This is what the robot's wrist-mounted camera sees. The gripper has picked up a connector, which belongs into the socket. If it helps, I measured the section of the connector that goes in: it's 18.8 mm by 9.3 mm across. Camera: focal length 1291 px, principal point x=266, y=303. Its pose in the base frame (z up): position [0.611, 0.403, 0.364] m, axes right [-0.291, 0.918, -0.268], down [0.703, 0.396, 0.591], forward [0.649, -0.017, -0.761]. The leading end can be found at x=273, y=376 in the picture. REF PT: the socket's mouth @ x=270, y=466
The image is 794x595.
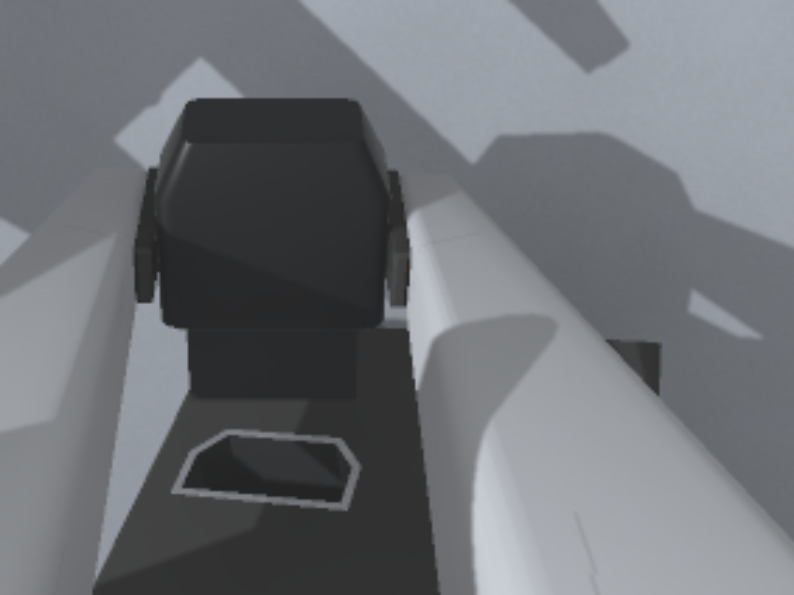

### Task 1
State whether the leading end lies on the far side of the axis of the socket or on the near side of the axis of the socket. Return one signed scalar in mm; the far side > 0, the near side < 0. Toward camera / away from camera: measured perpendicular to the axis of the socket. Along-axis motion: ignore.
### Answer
6.4
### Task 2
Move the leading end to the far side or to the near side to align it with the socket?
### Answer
near side
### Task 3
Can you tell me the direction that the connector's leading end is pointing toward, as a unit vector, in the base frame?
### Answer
[0.94, 0.32, 0.07]
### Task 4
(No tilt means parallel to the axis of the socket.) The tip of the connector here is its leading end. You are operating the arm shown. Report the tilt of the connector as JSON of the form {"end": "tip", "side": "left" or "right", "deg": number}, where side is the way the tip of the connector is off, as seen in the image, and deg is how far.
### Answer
{"end": "tip", "side": "left", "deg": 8}
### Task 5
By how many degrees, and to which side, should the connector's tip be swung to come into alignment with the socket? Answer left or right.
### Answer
8 degrees, right
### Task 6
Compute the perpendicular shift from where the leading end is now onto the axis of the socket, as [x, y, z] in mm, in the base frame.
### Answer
[-0.2, 0.4, 6.8]
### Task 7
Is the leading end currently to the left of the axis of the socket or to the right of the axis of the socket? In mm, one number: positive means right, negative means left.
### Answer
2.2
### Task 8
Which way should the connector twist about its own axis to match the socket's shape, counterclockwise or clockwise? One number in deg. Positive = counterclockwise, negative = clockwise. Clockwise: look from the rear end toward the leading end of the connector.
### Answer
-15
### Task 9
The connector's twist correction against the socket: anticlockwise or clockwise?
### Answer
The twist correction is clockwise.
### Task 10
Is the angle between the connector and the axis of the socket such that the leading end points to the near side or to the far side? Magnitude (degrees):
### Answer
near side, 1°
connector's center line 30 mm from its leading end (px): x=272, y=144
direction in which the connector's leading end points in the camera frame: [0.00, 0.83, 0.56]
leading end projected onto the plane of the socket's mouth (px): x=282, y=427
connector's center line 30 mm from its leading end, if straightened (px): x=232, y=151
